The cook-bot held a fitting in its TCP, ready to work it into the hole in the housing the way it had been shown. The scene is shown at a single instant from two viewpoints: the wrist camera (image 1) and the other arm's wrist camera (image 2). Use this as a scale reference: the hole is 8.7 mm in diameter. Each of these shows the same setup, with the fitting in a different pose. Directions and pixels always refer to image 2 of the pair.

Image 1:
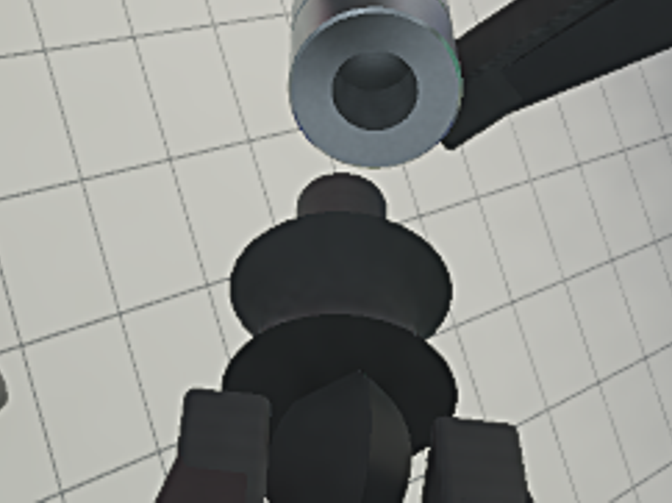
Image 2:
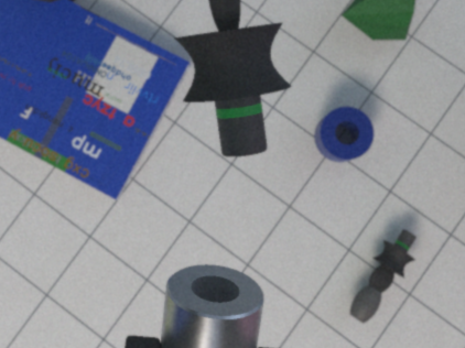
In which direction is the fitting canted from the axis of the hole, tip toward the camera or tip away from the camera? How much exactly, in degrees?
toward, 10°

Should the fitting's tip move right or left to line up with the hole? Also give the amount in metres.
left, 0.002 m
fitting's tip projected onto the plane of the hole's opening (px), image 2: [227, 282]

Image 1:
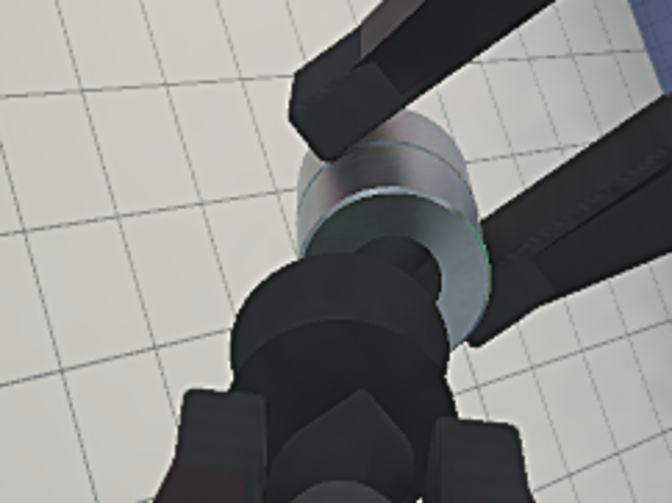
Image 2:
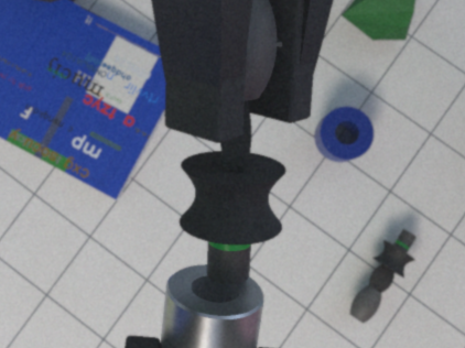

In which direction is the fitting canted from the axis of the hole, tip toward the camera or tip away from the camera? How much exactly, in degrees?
toward, 3°

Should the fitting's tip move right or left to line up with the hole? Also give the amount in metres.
left, 0.002 m
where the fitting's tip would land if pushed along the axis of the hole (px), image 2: [227, 277]

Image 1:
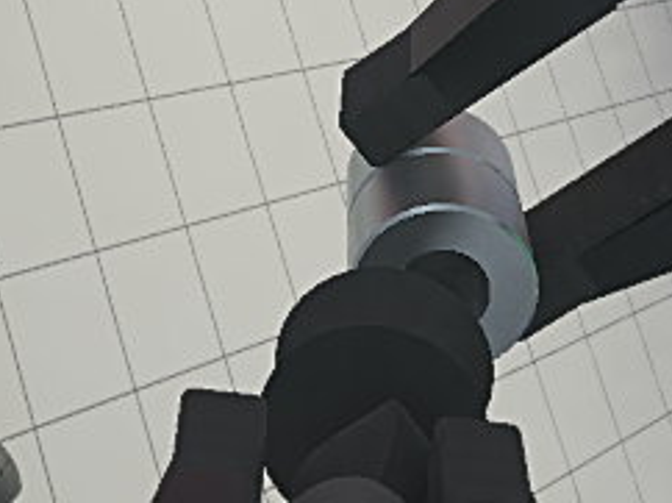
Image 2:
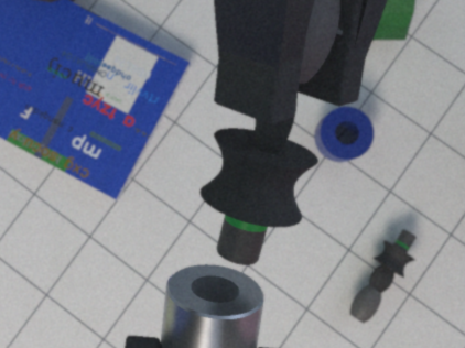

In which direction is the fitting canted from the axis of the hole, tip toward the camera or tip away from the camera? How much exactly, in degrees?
toward, 4°

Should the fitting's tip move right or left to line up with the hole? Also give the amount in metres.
left, 0.003 m
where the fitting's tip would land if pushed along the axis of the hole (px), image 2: [233, 280]

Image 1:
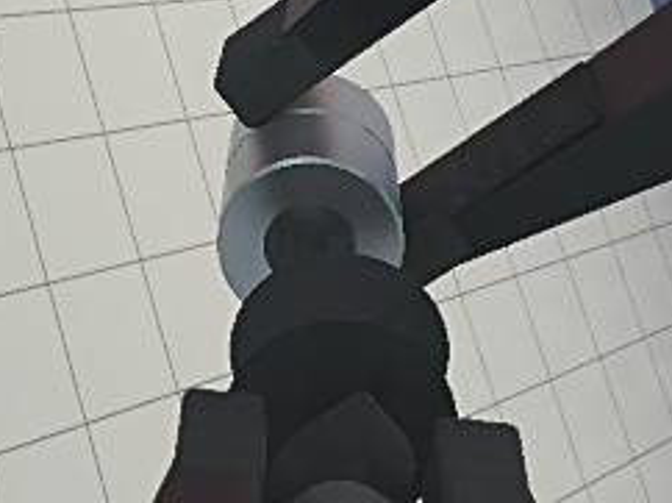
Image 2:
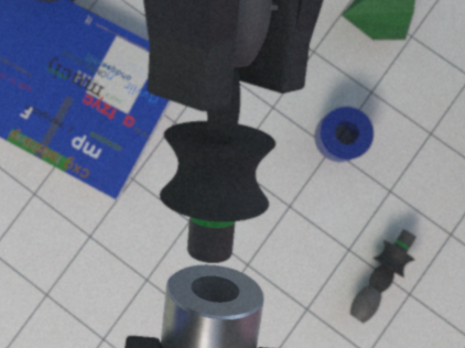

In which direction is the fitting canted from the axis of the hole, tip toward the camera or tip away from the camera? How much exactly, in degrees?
toward, 1°

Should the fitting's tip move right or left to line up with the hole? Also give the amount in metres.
right, 0.002 m
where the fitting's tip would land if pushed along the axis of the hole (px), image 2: [204, 293]
